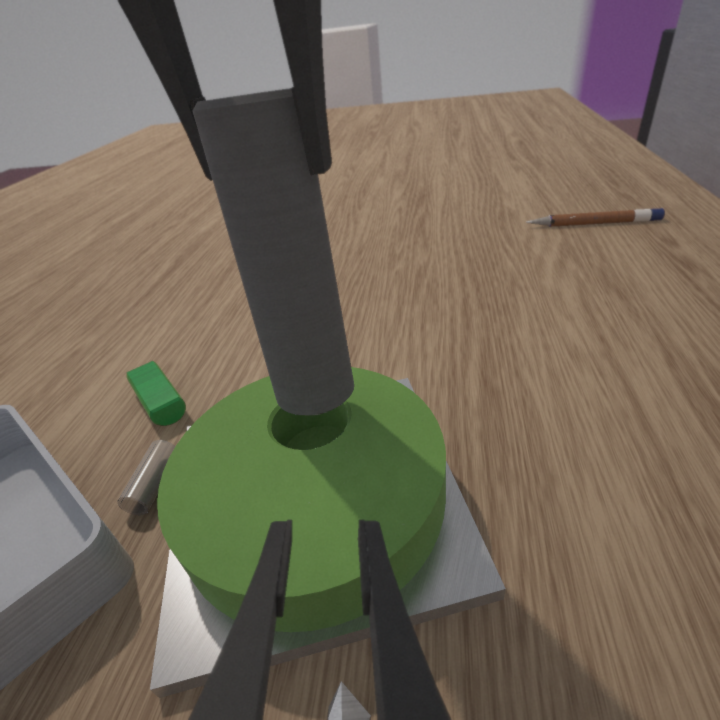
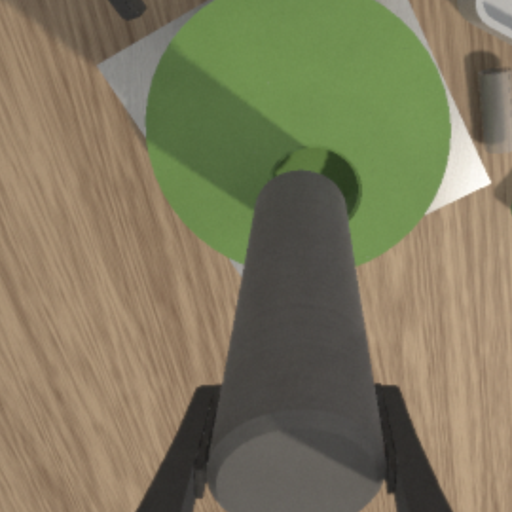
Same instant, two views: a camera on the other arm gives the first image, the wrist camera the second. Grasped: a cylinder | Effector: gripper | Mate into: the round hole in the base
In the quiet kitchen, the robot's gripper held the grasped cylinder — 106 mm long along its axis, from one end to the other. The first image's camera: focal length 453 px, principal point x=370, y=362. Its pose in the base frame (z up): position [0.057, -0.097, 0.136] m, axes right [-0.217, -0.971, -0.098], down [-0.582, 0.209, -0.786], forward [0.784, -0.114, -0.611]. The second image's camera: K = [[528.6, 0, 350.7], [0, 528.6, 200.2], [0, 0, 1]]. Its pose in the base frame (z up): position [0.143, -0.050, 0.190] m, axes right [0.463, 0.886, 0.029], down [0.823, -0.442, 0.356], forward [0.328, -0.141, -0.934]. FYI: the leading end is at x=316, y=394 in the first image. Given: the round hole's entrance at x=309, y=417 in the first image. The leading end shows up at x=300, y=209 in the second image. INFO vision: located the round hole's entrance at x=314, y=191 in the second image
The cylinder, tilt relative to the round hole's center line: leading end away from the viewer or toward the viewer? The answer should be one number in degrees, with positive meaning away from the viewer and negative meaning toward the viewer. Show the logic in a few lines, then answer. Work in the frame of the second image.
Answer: Leading end at x=300, y=209
50 mm back along its center line: x=299, y=293
If it were straight, that would be at x=289, y=279
The difference has a component of 13.6 px away from the viewer
At about 3.27 px/mm, that's 13.6 / 3.27 = 4.2 mm
Its tail end leans asin(4.2 / 50) = 5° that way, so its leading end points toward the viewer
Answer: -5

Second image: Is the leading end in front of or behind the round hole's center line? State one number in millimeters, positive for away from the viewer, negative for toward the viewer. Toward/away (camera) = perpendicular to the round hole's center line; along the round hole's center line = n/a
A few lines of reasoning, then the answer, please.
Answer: The second image: leading end at x=300, y=209, round hole at x=314, y=191
The first image: leading end at x=316, y=394, round hole at x=309, y=417
Let g be the gap along the axis, d the offset away from the second image's camera, and s the offset to the right in the second image
s ≈ -4.0 mm
In the second image it looks 6.8 mm out along the axis: 0.34 g + 0.94 d + 0.03 s = 6.8
In the first image it looks 8.6 mm out along the axis: 0.73 g + 0.53 d + 0.43 s = 8.6
Solving: g = 11.9 mm, d = 3.0 mm
Answer: 3.0

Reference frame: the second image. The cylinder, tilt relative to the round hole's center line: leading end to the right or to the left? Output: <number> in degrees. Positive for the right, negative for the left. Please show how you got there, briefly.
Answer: Leading end at x=300, y=209
50 mm back along its center line: x=299, y=293
If it were straight, that would be at x=289, y=279
The difference has a component of 12.2 px to the right
At about 3.75 px/mm, that's 12.2 / 3.75 = 3.3 mm
Its tail end leans asin(3.3 / 50) = 4° that way, so its leading end points to the left
Answer: -4
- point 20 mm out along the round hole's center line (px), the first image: x=300, y=381
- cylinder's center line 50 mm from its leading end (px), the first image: x=289, y=278
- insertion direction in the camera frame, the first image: [0.10, 0.79, 0.61]
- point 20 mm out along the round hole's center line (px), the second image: x=312, y=211
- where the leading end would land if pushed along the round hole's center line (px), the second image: x=302, y=197
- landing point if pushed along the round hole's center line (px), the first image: x=321, y=414
